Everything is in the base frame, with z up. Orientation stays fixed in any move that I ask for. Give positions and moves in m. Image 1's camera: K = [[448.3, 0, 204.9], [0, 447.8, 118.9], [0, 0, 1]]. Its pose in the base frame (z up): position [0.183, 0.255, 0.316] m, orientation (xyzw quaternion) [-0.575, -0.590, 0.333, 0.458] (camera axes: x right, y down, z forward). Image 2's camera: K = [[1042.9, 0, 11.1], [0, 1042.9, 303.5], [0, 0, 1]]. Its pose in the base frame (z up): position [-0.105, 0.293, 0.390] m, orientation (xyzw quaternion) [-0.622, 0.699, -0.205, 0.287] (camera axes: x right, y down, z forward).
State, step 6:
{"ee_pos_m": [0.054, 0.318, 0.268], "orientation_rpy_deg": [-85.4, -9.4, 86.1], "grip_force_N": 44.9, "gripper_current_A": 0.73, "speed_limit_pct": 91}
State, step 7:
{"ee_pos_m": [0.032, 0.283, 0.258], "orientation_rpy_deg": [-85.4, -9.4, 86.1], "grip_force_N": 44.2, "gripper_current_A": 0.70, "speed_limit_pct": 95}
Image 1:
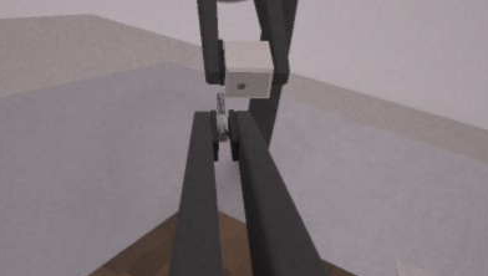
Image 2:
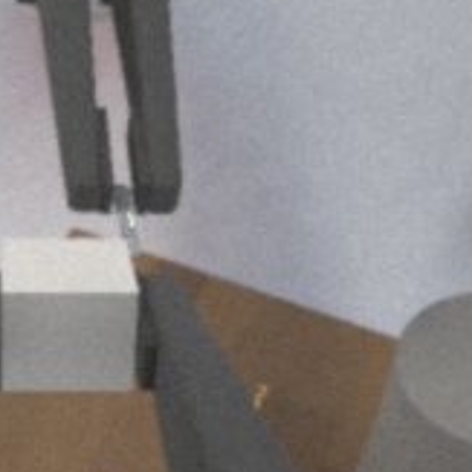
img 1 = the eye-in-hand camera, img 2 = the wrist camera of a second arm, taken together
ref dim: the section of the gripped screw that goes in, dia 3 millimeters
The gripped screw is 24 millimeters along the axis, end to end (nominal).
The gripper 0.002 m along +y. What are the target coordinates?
[0.032, 0.285, 0.258]
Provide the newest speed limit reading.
95%
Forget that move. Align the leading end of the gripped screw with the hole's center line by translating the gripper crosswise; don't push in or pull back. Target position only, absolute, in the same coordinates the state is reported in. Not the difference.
[0.031, 0.293, 0.256]
